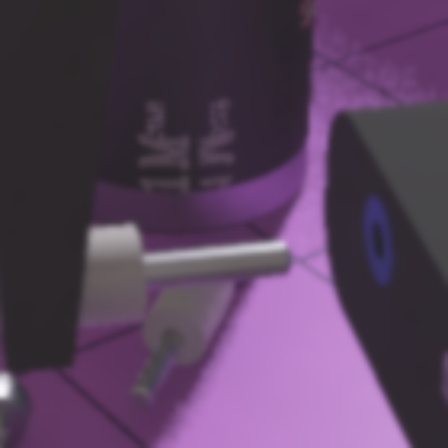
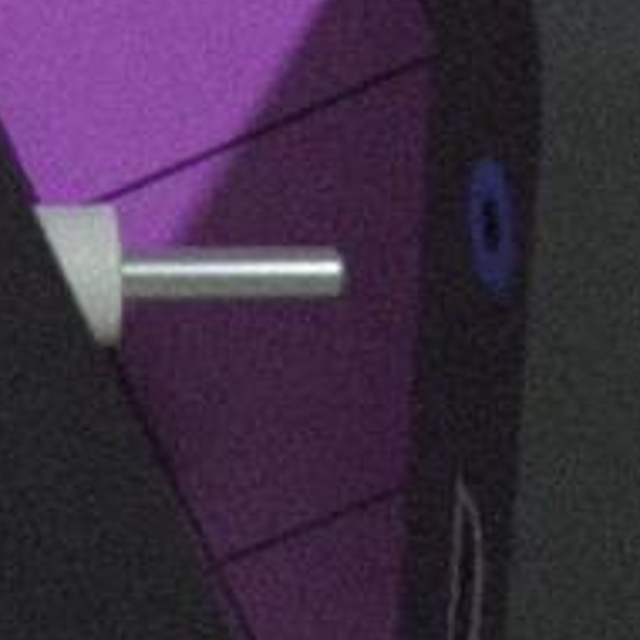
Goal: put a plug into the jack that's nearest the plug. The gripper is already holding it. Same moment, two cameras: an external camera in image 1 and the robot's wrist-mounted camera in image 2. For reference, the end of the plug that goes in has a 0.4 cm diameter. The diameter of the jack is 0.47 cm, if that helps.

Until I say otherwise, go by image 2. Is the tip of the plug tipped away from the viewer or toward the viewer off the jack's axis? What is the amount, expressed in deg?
0°

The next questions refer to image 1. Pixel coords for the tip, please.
(288, 258)

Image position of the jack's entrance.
(378, 240)

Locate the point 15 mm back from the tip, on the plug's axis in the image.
(162, 270)

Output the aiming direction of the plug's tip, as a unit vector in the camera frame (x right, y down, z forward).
[0.99, -0.07, 0.13]

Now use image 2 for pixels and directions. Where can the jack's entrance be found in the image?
(491, 224)

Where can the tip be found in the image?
(341, 272)

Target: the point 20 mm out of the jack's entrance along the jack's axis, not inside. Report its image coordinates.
(238, 226)

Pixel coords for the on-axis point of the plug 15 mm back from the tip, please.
(151, 273)

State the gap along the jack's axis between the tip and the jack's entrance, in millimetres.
12

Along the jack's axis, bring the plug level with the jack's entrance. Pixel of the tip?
(492, 271)

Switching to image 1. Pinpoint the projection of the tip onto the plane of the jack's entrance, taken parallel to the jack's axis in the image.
(387, 248)
